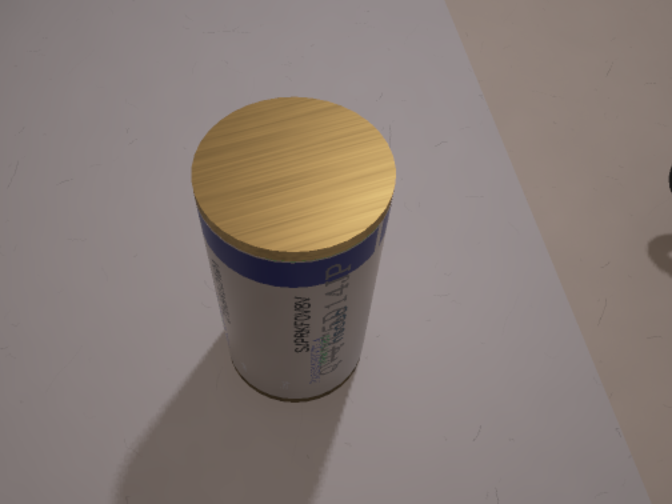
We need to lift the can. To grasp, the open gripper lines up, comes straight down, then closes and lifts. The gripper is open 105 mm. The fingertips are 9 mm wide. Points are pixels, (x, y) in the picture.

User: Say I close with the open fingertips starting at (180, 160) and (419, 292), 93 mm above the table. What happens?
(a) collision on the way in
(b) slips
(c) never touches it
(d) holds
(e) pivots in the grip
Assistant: d
